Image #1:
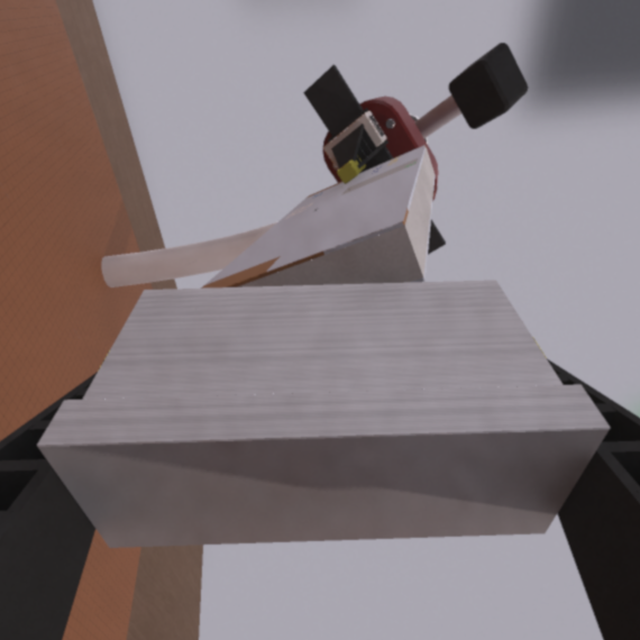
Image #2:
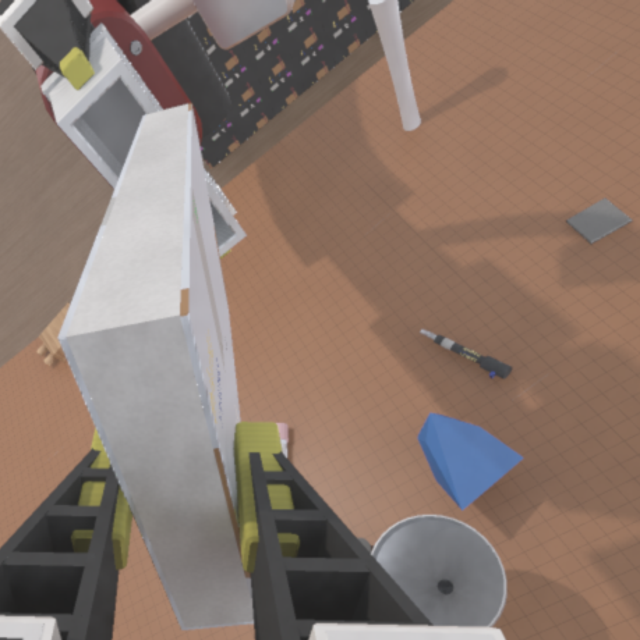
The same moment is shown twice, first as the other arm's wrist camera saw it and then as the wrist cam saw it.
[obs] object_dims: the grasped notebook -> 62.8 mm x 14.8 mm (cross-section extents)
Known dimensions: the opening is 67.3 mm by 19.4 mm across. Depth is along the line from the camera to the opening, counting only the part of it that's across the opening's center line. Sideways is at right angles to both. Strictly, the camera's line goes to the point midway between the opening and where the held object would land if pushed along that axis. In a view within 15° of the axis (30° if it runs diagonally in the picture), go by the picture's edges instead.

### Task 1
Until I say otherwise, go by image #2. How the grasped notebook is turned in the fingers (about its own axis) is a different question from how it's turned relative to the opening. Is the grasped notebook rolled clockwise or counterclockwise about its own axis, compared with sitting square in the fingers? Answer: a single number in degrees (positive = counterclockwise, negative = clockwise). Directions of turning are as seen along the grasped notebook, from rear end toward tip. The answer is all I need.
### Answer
13
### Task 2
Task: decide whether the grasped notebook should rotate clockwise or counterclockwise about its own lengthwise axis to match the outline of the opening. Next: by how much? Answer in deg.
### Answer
Counterclockwise, 24 deg
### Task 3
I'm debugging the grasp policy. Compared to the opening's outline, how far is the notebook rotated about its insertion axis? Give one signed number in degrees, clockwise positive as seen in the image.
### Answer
24°
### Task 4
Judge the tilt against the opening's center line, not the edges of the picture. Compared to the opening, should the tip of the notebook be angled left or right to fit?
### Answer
Left.
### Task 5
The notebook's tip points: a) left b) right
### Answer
b
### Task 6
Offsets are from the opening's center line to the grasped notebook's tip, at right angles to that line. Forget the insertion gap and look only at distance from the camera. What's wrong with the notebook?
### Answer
Too far from the camera.
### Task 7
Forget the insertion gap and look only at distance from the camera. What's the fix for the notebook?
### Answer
Move it toward the camera.
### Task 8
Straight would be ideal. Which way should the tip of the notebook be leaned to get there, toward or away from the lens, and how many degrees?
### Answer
Toward the lens, 13°
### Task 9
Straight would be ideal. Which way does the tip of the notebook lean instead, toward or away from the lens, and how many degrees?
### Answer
Away from the lens, 13°
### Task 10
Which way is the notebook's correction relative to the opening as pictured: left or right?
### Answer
Left
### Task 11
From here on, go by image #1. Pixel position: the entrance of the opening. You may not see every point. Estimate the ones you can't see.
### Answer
x=322, y=333
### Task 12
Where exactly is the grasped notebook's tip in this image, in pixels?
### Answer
x=293, y=293
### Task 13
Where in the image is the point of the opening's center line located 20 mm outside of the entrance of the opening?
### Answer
x=320, y=286
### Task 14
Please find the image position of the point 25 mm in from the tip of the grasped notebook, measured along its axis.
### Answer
x=318, y=258
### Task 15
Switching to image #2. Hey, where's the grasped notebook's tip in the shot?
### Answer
x=189, y=214
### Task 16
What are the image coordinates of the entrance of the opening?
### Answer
x=162, y=186
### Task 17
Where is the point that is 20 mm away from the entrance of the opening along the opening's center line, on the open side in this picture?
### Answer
x=176, y=211
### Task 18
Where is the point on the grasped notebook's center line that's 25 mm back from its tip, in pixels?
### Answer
x=188, y=242
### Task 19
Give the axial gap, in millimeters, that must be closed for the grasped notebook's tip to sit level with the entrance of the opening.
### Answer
14 mm
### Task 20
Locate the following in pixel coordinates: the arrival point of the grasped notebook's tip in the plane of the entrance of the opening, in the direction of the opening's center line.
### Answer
x=179, y=196
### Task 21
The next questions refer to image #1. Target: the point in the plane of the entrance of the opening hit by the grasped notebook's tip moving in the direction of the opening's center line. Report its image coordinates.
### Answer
x=291, y=327
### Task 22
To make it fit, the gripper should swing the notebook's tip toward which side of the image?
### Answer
Right
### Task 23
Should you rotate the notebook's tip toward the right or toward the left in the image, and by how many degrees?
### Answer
Toward the right, 15°
